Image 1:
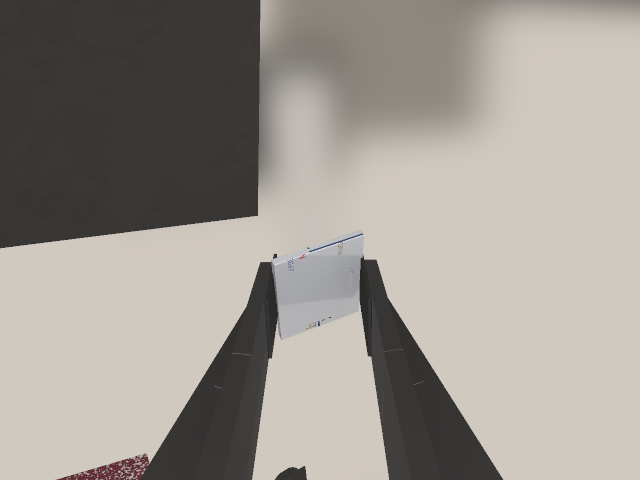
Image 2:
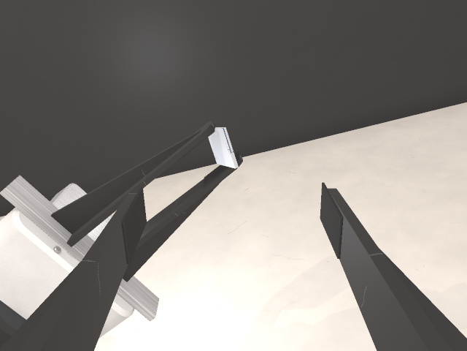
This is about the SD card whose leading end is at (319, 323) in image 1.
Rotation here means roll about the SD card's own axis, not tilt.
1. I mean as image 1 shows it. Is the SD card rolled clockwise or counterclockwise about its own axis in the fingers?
Counterclockwise

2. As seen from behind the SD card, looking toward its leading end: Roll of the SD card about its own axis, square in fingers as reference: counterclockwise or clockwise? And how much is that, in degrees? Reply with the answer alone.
Counterclockwise, 23°

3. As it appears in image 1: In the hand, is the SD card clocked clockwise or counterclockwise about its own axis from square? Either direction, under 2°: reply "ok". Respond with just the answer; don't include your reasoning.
Counterclockwise
